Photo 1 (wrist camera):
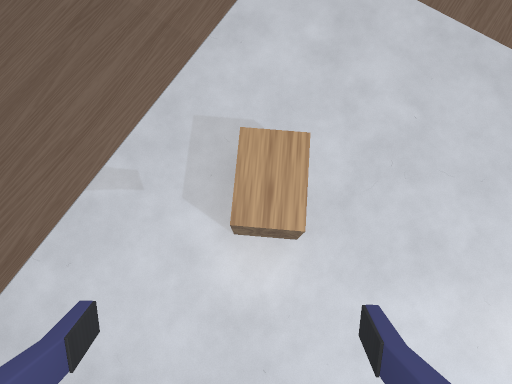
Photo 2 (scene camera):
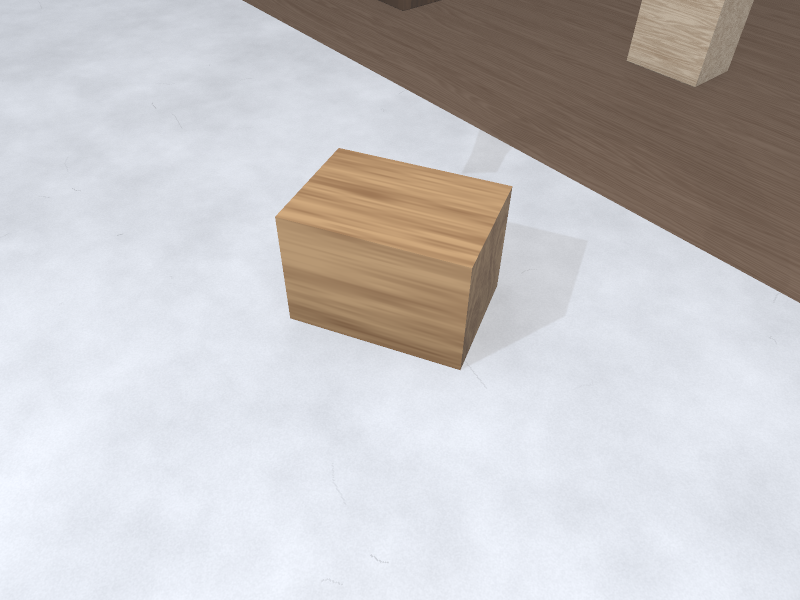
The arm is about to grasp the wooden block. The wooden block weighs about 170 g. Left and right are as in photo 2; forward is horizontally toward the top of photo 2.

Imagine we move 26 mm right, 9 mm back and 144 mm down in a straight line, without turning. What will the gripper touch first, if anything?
Nothing
